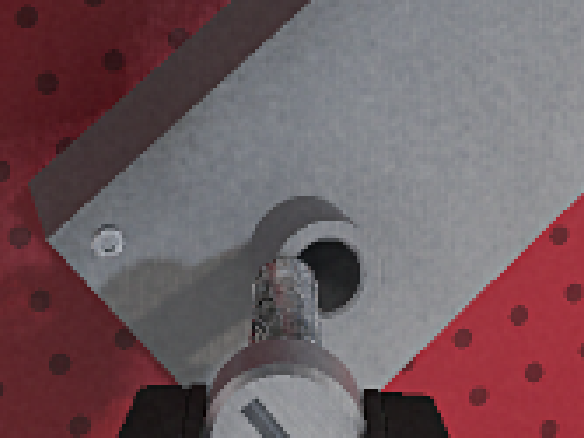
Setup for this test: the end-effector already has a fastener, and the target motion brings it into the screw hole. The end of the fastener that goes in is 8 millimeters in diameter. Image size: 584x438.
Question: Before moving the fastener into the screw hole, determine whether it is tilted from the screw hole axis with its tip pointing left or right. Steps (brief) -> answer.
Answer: Tip at [286, 286]
30 mm back along its center line: [285, 400]
If it were straight, that would be at [373, 394]
The difference has a component of 84.6 px left
At about 9.6 px/mm, that's 84.6 / 9.6 = 8.8 mm
Its back end leans asin(8.8 / 30) = 17° that way, so its tip points right
Answer: right

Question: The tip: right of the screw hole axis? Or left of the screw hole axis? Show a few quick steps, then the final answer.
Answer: Tip at [286, 286], screw hole at [327, 277]
Gap along the axis ≈ 1.2 mm
Pushed straight in, it lands at [283, 283]
Its miss has a component of 44.0 px left
Scale that way ≈ 7.7 px/mm
Offset = 44.0 / 7.7 = 5.7 mm
Answer: left

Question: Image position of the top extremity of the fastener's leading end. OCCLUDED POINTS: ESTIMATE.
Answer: [286, 256]

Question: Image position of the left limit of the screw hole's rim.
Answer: [291, 281]

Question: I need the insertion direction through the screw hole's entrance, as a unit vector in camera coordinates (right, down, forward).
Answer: [-0.24, -0.06, 0.97]

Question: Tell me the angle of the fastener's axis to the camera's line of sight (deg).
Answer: 21 deg

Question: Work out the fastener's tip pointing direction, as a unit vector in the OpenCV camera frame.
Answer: [0.06, -0.06, 1.00]

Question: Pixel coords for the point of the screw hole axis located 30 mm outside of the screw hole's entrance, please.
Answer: [421, 381]

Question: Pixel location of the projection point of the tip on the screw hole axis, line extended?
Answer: [330, 281]
